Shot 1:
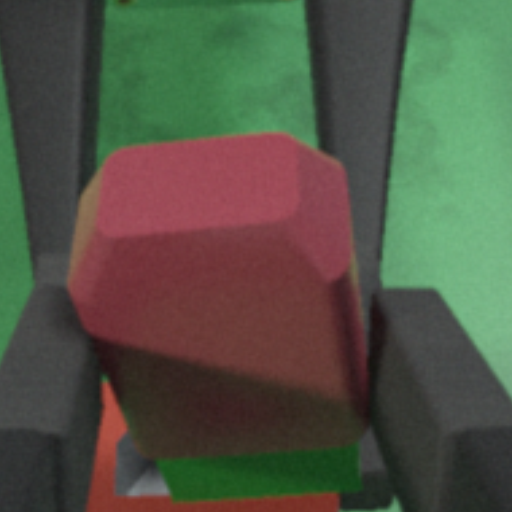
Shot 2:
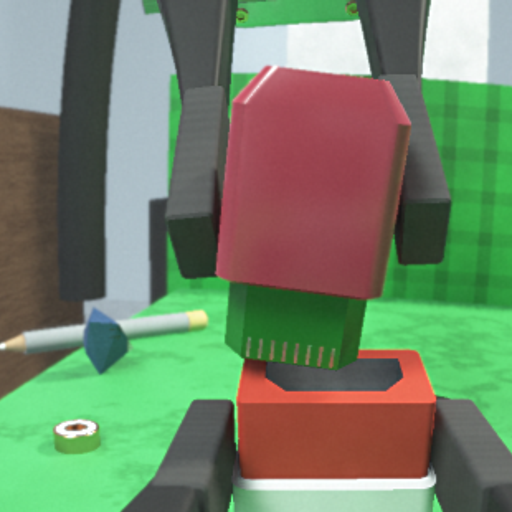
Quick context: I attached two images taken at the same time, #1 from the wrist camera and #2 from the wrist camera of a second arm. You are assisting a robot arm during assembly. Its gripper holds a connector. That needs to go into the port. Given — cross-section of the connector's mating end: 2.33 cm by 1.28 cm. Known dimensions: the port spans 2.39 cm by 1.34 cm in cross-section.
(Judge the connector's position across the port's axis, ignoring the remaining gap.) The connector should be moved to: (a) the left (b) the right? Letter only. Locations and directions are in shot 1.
a

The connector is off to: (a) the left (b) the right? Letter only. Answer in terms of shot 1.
b

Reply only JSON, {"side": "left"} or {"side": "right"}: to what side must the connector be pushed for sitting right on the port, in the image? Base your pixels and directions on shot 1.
{"side": "left"}

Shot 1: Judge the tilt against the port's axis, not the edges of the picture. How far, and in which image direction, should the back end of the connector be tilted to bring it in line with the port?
7° to the right

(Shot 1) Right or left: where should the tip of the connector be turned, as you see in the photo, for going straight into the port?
left

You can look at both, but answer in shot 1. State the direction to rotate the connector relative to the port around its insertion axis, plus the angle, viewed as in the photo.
counterclockwise, 2°

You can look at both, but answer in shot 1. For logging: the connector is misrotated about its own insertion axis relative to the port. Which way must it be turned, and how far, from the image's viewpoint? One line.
counterclockwise 2 degrees

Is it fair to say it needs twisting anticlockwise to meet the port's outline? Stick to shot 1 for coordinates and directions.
Yes

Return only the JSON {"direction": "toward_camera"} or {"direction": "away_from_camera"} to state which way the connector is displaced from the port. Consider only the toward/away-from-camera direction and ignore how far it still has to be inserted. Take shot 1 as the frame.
{"direction": "toward_camera"}

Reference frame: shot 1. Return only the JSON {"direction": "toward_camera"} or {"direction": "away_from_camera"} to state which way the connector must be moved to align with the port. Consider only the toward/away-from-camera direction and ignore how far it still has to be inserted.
{"direction": "away_from_camera"}

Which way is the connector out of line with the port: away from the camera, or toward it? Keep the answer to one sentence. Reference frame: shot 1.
It is out of line toward the camera.
